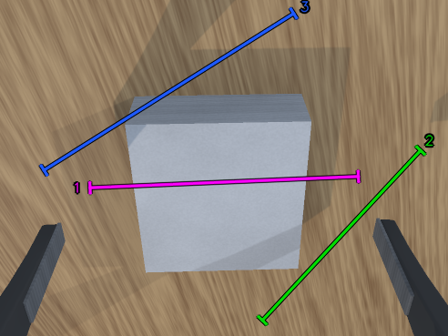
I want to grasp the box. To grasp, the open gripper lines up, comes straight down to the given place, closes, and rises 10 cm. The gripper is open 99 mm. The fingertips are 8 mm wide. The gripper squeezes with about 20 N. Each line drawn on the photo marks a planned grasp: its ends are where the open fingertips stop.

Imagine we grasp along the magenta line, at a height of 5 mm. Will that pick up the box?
Yes
